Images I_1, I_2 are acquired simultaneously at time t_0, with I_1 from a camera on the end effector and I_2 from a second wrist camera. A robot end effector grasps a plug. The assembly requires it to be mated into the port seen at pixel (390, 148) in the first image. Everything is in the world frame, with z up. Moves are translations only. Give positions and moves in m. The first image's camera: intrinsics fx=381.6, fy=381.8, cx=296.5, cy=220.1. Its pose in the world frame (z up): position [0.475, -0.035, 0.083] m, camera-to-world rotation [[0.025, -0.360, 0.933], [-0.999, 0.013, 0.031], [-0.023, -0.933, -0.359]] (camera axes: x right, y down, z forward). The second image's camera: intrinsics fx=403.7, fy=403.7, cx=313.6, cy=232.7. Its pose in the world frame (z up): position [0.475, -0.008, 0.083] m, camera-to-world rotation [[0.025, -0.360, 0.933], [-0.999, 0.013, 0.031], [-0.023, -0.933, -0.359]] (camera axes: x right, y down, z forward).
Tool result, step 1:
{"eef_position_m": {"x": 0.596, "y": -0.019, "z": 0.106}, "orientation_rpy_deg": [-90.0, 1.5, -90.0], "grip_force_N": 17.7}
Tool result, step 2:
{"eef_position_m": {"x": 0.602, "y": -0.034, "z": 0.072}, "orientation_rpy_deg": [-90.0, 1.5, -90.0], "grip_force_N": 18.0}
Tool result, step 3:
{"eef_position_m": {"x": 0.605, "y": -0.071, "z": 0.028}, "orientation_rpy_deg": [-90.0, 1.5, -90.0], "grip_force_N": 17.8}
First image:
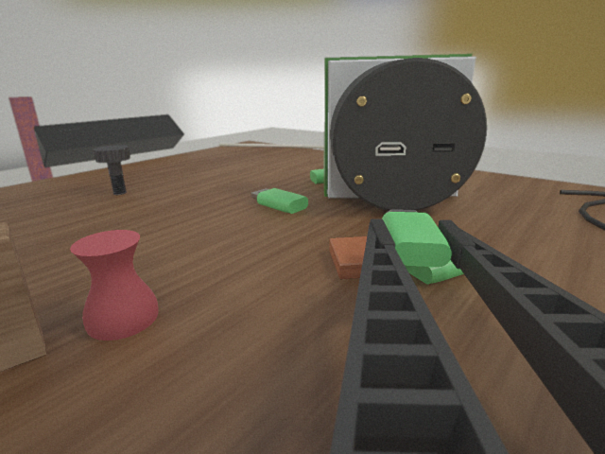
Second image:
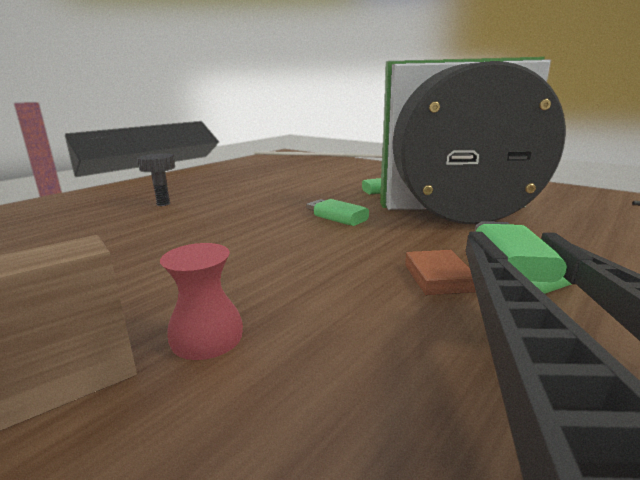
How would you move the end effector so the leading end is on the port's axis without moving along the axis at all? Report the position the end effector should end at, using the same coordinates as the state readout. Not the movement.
{"x": 0.605, "y": -0.079, "z": 0.043}
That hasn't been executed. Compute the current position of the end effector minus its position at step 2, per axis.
{"x": 0.003, "y": -0.037, "z": -0.044}
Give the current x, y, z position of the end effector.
{"x": 0.605, "y": -0.071, "z": 0.028}
